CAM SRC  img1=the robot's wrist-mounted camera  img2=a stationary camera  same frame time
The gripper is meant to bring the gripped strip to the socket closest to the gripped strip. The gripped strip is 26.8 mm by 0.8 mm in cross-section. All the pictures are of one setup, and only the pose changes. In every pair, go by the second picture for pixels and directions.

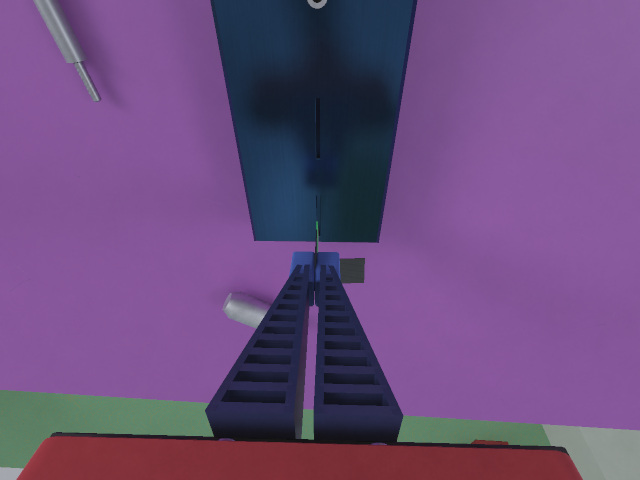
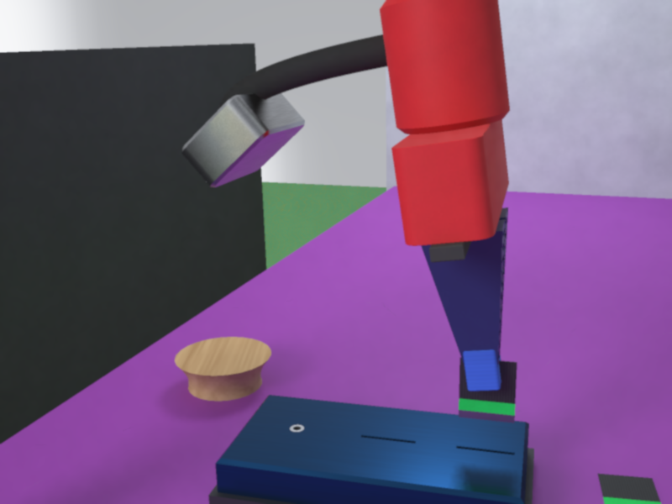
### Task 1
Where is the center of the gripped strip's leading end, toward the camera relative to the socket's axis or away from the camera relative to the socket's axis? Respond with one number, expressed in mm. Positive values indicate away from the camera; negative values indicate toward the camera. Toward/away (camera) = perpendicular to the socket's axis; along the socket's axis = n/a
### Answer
0

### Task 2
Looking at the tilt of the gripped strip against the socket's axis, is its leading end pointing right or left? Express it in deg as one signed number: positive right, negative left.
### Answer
0

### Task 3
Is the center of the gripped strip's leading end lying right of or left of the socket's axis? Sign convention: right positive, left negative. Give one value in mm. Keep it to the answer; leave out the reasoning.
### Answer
0

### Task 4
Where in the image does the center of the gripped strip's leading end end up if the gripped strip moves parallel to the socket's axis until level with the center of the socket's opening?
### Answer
[485, 450]

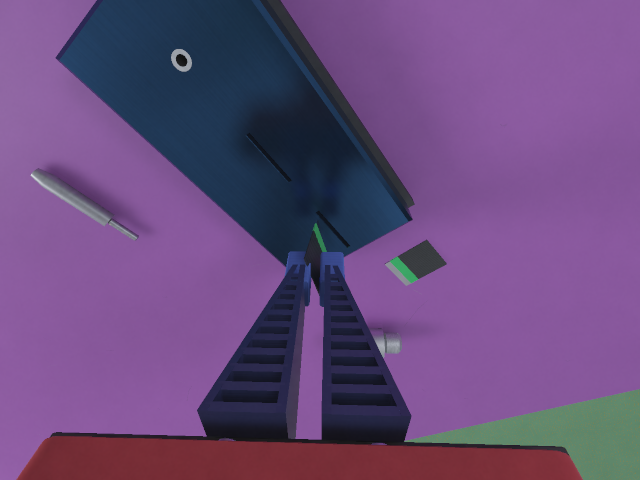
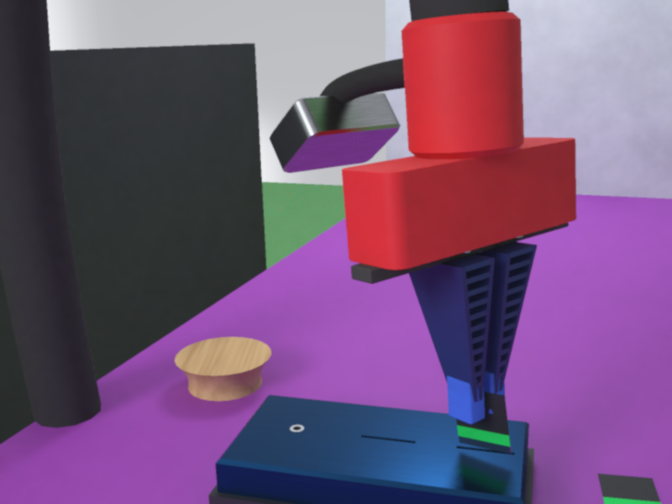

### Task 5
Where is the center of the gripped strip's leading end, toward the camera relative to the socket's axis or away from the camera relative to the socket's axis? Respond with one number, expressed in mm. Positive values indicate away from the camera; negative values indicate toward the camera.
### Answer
-6

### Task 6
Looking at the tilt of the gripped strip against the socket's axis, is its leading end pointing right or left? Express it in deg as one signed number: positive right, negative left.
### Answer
8

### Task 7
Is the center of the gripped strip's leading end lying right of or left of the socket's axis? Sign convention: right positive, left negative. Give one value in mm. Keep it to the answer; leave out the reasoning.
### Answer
0

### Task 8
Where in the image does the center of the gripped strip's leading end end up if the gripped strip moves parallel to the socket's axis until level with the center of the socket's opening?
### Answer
[484, 456]
